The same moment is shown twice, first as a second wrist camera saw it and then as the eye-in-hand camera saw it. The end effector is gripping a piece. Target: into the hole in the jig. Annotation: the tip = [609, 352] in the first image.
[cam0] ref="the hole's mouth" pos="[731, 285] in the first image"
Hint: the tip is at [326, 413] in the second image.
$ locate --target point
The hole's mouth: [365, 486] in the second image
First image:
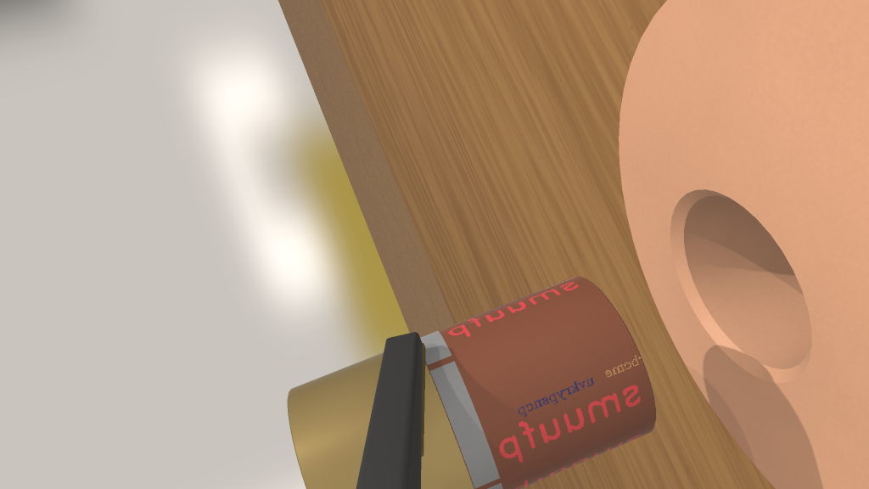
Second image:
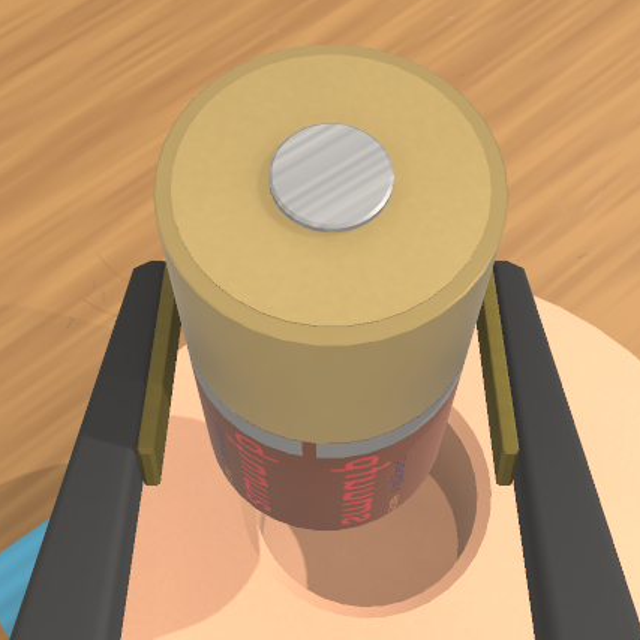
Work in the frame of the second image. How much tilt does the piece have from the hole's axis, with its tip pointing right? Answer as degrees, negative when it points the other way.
0
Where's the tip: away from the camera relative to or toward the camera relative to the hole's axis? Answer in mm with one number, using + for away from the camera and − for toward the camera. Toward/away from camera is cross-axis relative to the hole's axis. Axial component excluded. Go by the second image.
2.3
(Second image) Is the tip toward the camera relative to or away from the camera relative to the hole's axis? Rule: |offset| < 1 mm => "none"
Away
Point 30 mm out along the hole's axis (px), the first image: [592, 343]
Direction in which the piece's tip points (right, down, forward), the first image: [0.93, -0.35, 0.11]
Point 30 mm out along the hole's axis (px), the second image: [372, 421]
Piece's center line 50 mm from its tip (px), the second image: [329, 238]
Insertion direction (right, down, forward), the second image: [-0.01, 0.51, 0.86]
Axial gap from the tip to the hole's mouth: 25.9 mm
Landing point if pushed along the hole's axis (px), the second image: [325, 470]
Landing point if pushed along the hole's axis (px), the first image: [723, 305]
